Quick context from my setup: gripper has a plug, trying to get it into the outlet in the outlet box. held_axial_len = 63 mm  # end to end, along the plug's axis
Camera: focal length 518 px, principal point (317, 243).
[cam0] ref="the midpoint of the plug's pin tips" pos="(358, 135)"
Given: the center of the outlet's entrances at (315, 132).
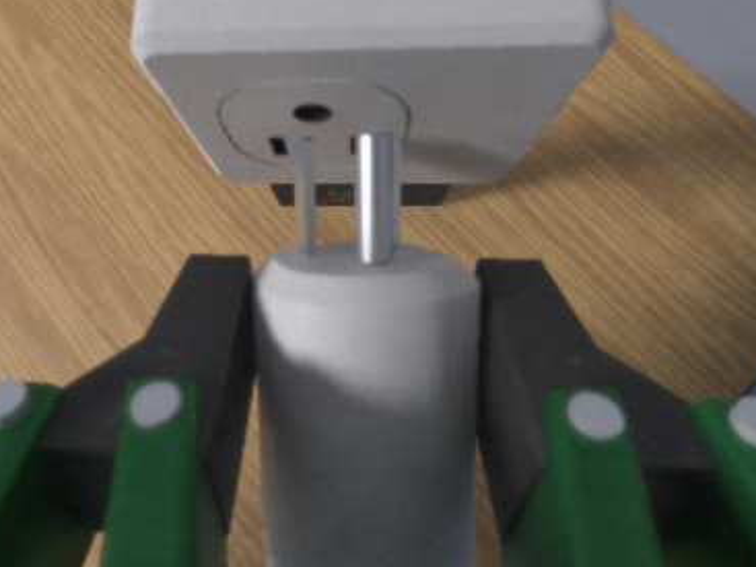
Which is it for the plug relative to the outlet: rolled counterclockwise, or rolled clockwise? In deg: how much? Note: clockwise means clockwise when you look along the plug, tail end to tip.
20° clockwise
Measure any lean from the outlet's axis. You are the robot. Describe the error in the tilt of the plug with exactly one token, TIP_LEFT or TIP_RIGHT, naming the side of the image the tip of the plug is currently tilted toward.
TIP_LEFT
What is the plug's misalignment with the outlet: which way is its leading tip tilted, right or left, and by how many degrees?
Left, 2 degrees
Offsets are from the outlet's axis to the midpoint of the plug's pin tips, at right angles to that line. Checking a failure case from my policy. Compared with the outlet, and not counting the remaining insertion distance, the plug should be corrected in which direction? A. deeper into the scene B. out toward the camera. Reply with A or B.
A
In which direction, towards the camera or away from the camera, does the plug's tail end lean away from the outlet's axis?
Away
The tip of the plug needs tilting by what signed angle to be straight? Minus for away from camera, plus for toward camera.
-22°
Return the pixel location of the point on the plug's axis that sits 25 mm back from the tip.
(359, 316)
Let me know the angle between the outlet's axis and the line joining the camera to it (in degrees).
65
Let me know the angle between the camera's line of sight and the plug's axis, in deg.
87
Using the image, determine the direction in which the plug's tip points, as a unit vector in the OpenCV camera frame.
[-0.02, -0.99, -0.14]
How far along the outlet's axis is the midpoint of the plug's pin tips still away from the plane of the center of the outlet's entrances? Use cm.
0.4 cm
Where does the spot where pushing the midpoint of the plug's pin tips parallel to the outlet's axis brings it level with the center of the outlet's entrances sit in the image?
(358, 110)
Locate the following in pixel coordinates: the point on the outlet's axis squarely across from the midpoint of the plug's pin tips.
(315, 155)
